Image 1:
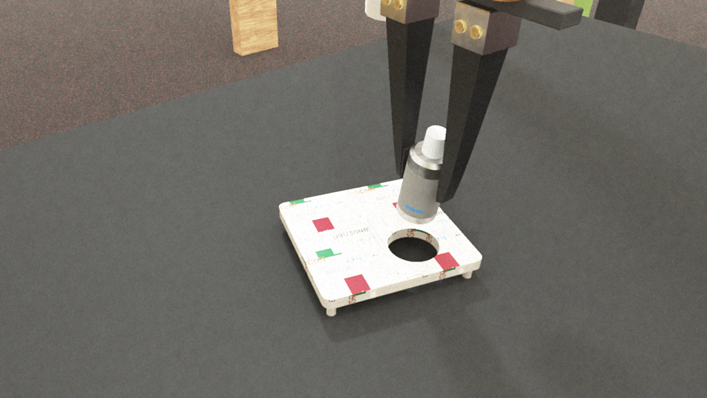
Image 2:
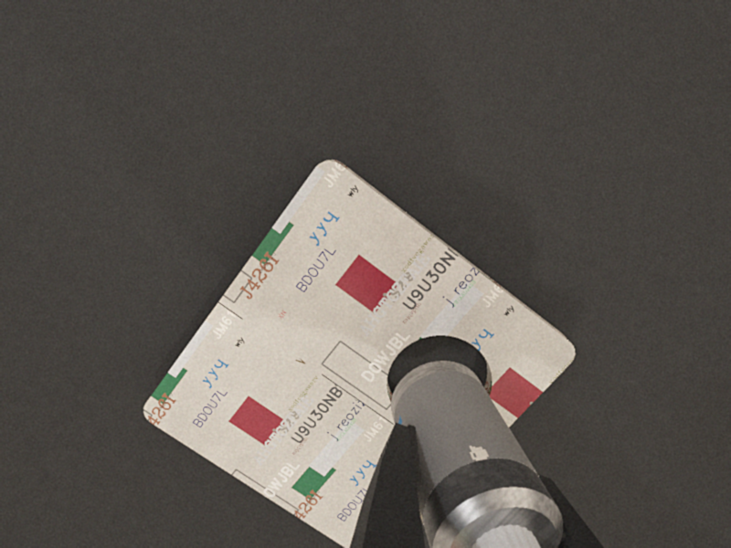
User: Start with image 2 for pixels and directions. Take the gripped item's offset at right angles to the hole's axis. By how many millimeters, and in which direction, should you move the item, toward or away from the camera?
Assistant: 6.4 mm away from the camera
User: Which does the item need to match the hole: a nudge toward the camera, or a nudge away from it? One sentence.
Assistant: It needs a nudge away from the camera.
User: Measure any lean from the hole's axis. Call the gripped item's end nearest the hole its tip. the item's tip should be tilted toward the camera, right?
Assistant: no
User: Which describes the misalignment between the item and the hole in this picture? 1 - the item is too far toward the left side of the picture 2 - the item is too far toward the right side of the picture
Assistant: 1
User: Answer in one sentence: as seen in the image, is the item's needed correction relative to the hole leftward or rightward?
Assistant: Its needed correction is rightward.
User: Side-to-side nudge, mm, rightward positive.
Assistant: 1.8 mm
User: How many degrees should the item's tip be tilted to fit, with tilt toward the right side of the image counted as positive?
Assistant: 7°
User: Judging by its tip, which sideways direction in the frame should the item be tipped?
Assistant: Right
